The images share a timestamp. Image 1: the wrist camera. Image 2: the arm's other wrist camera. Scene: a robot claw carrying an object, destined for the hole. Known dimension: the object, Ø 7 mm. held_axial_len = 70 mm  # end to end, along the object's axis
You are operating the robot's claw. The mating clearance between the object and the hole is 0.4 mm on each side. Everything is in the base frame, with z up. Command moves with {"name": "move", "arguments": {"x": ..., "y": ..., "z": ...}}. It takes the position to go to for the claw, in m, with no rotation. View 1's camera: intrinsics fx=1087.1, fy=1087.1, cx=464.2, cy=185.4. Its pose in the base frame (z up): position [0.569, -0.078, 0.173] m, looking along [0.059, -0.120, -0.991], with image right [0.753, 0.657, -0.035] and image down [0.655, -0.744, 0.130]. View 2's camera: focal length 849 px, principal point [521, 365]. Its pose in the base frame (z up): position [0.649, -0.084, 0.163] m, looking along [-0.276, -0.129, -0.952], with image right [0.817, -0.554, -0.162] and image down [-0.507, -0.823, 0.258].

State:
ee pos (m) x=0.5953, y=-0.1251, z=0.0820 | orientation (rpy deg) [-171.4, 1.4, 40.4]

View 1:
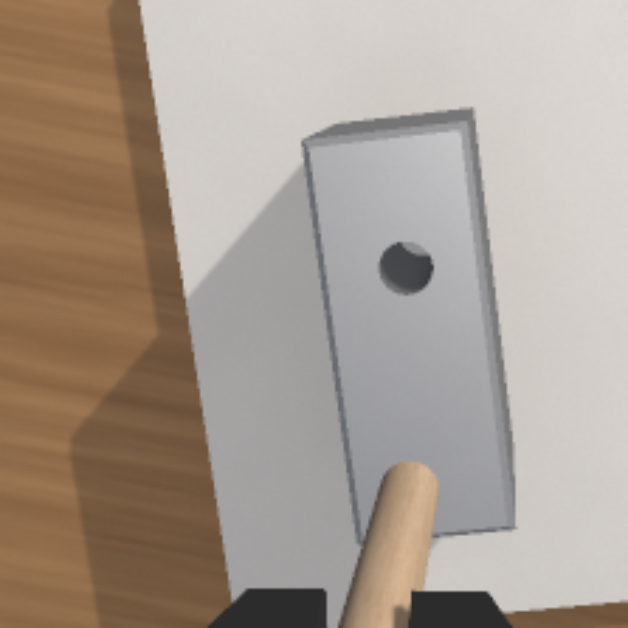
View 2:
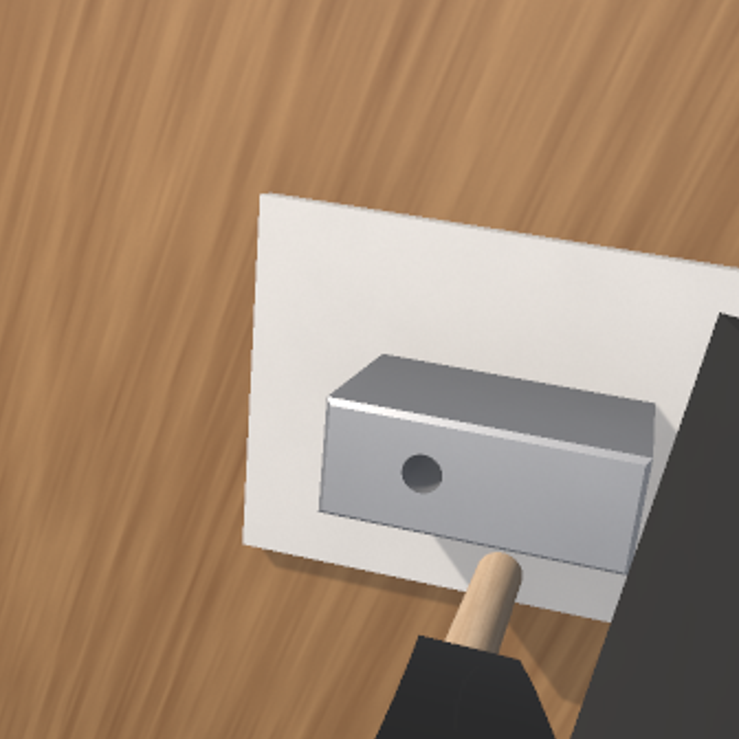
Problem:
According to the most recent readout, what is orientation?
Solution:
[-171.4, 1.4, 40.4]
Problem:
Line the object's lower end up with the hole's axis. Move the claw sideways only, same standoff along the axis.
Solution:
{"name": "move", "arguments": {"x": 0.5797, "y": -0.1117, "z": 0.0820}}
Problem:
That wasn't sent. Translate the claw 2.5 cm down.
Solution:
{"name": "move", "arguments": {"x": 0.5953, "y": -0.1251, "z": 0.0570}}
